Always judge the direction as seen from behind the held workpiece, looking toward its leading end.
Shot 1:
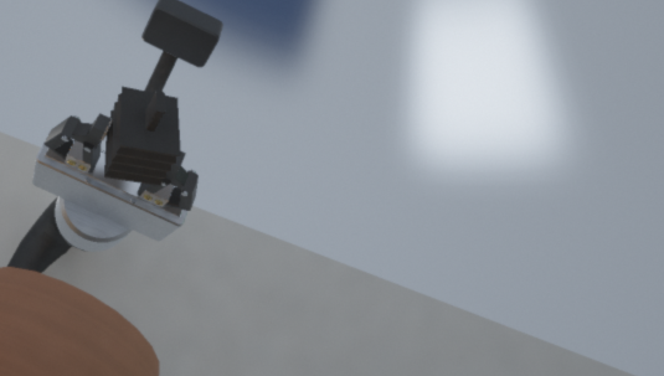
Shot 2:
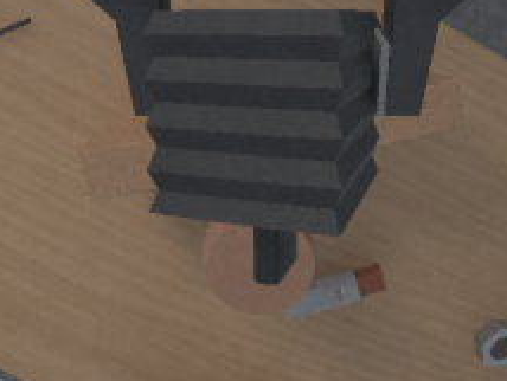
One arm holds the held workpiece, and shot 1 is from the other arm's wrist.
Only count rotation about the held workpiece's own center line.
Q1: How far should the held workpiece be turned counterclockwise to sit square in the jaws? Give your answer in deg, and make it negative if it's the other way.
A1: 18
